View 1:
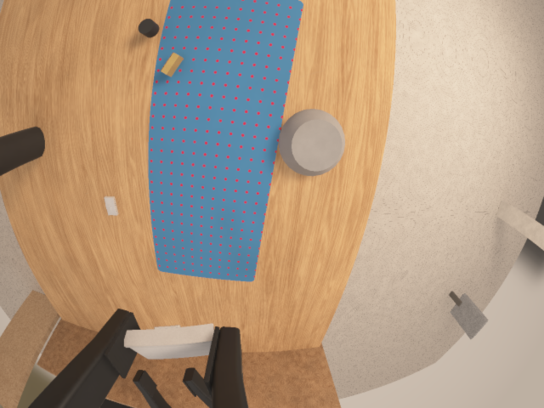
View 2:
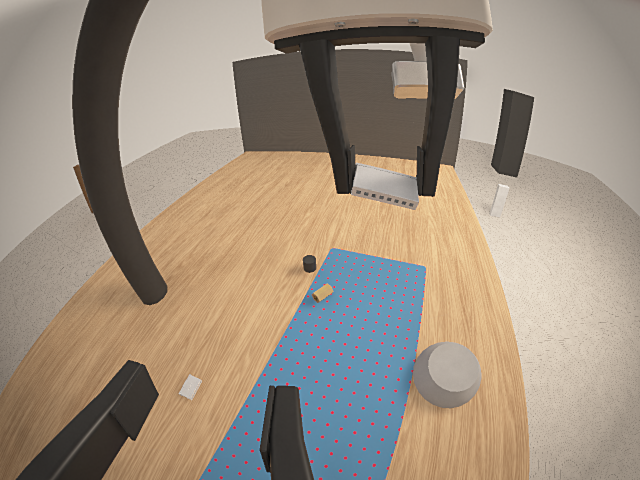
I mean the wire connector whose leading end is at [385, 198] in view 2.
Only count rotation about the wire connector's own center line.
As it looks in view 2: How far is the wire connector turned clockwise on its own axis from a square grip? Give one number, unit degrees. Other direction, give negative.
+15
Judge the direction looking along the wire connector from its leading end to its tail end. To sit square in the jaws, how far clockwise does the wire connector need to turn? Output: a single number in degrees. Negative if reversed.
-15
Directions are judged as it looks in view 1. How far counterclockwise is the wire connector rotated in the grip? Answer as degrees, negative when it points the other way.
+15
